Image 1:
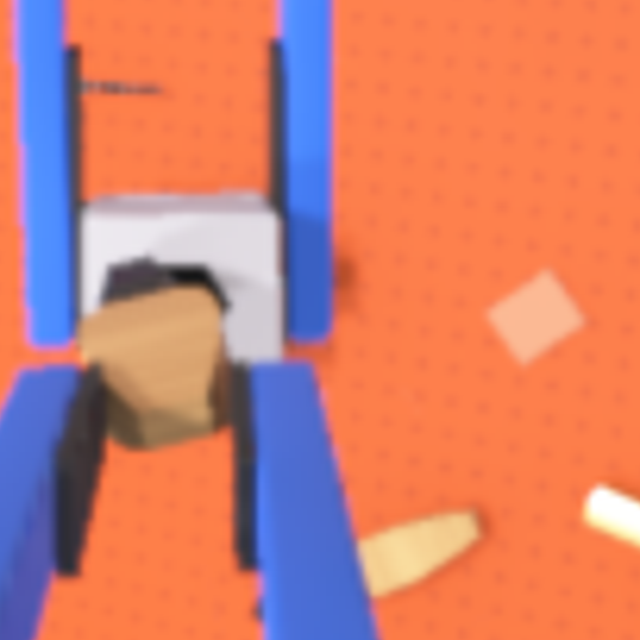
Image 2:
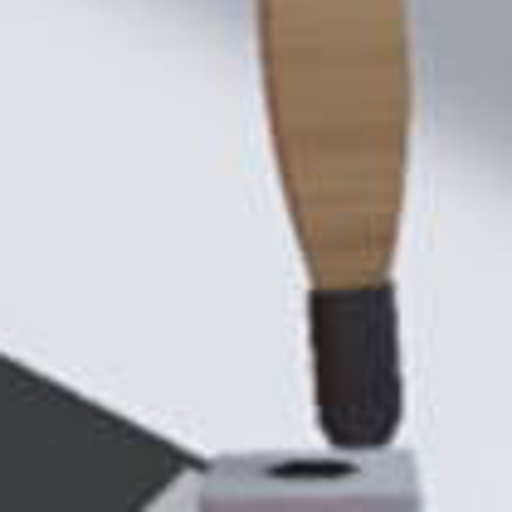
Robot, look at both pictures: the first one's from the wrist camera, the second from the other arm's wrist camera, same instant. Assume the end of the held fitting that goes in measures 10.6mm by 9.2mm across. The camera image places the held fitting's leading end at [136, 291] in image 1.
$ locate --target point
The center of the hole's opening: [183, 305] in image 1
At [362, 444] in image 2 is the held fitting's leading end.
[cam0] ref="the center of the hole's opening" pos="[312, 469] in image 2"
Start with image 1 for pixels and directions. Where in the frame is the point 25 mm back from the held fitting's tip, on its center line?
[147, 328]

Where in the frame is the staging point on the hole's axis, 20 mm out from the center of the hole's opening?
[188, 334]

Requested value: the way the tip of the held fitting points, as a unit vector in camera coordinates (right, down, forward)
[-0.09, -0.14, 0.99]

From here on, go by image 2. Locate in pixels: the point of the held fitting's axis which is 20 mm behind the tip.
[349, 269]

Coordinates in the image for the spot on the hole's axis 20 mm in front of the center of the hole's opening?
[305, 298]

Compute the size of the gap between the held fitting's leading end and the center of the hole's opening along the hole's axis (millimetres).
3 mm

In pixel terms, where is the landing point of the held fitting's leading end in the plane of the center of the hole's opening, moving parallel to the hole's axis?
[363, 473]

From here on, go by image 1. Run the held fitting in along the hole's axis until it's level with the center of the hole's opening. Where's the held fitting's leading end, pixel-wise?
[136, 286]

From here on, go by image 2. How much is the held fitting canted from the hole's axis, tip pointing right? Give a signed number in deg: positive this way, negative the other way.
+3

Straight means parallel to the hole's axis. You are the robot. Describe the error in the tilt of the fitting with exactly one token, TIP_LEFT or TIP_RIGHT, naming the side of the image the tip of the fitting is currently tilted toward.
TIP_RIGHT

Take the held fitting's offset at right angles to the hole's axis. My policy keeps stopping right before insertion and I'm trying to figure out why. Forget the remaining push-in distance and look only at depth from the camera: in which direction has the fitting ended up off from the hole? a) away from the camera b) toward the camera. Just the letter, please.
b

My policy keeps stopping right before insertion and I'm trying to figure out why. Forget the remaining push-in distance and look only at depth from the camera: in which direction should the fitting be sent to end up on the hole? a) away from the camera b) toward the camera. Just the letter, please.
a

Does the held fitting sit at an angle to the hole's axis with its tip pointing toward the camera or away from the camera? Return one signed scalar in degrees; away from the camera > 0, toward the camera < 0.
0

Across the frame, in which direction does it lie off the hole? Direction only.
right

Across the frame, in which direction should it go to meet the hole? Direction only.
left

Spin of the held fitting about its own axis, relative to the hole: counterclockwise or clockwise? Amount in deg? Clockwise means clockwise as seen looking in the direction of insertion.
Counterclockwise, 12 degrees
